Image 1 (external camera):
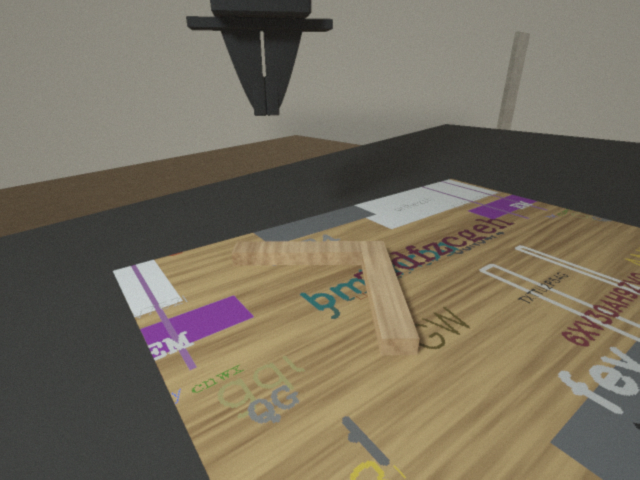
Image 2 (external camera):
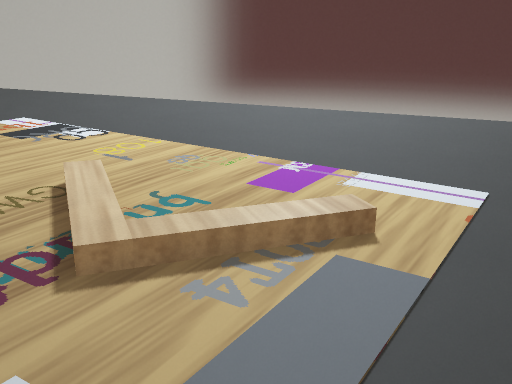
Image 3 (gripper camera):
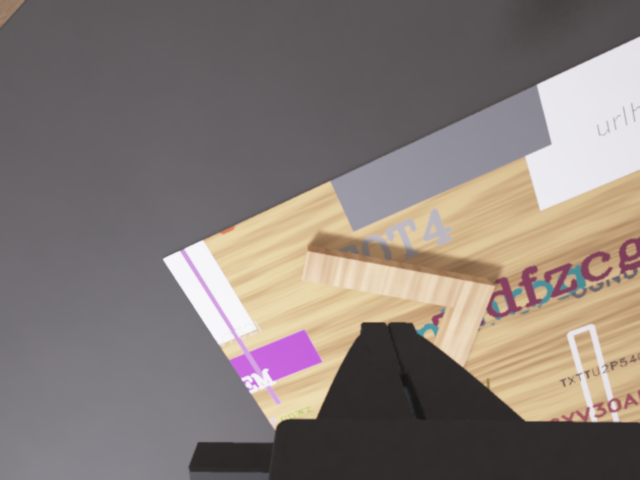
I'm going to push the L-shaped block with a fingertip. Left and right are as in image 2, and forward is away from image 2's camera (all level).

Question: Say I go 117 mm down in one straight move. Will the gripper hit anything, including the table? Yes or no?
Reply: Yes
